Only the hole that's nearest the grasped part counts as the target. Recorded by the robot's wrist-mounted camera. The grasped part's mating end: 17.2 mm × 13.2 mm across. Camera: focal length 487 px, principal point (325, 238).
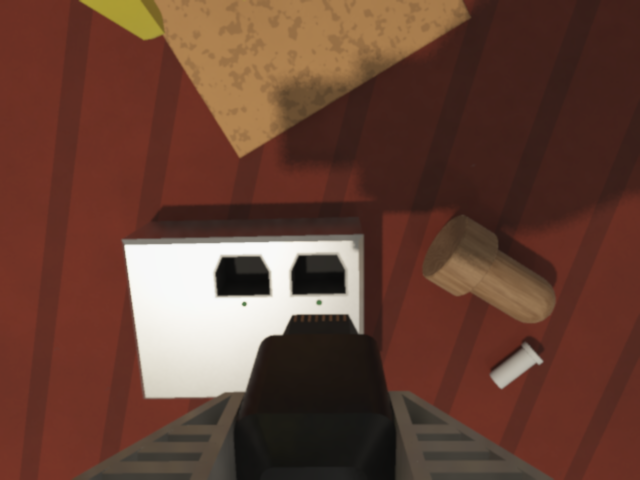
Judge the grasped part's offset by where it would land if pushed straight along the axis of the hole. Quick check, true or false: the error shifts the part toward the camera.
True

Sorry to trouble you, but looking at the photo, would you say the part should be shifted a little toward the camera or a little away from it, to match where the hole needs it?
away

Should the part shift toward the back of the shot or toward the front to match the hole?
Toward the back

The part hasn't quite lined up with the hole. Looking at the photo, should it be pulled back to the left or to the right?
It should be pulled back to the left.

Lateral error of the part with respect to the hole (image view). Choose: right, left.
Right

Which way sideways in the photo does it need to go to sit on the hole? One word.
left
